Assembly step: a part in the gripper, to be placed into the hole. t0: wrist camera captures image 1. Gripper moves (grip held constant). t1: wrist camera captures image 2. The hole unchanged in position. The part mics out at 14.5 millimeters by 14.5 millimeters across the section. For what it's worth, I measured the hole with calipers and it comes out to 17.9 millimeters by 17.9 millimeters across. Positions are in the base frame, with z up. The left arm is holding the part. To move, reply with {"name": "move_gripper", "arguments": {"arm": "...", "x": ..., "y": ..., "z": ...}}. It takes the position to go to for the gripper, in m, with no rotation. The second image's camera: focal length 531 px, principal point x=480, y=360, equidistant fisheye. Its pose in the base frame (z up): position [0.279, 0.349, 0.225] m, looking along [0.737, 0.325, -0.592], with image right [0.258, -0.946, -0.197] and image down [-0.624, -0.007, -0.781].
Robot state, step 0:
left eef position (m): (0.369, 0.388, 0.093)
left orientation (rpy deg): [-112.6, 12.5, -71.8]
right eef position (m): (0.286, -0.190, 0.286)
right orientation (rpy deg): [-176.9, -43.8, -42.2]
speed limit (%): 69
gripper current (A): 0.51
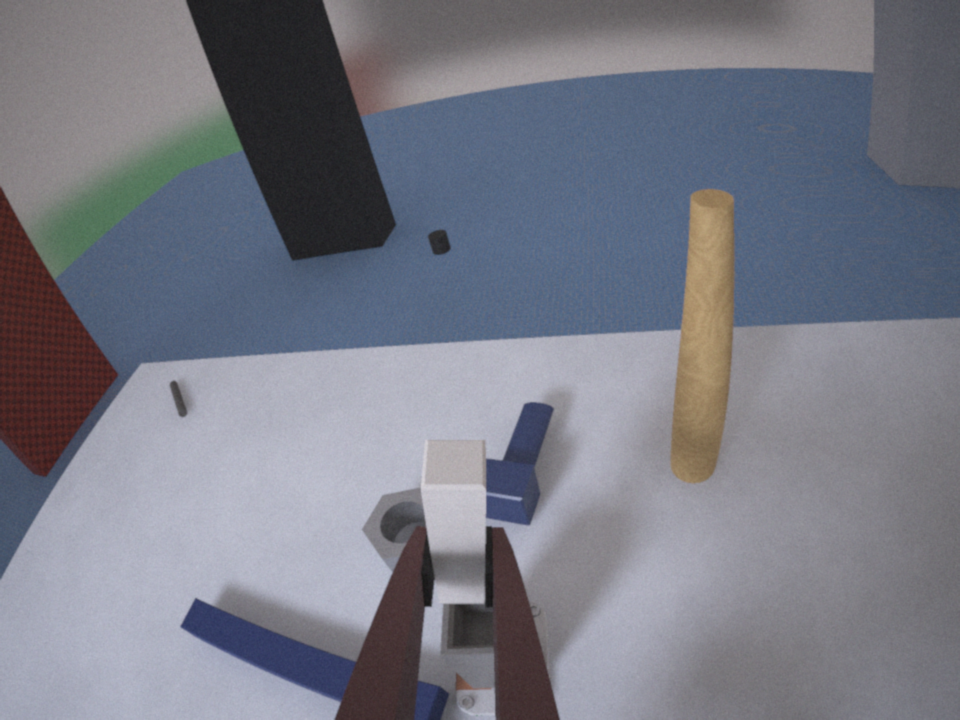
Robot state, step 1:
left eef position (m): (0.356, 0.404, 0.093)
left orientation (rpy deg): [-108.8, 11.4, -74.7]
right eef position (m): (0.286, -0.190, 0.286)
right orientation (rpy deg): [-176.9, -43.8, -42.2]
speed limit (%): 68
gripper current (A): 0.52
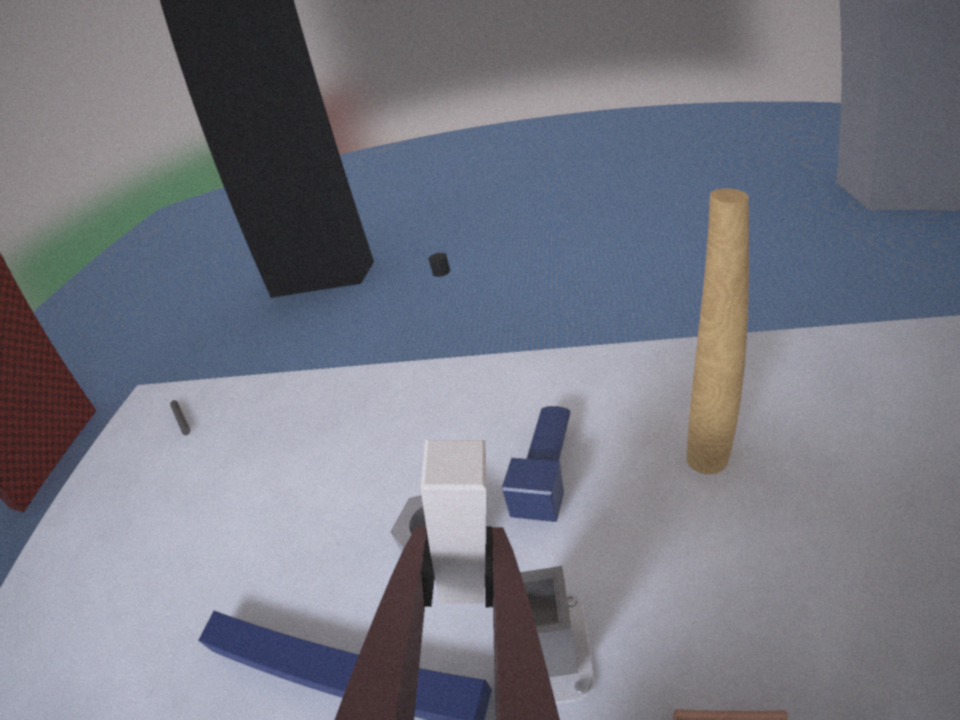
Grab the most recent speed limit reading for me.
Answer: 68%

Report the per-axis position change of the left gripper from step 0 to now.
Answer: (-0.013, 0.016, 0.000)
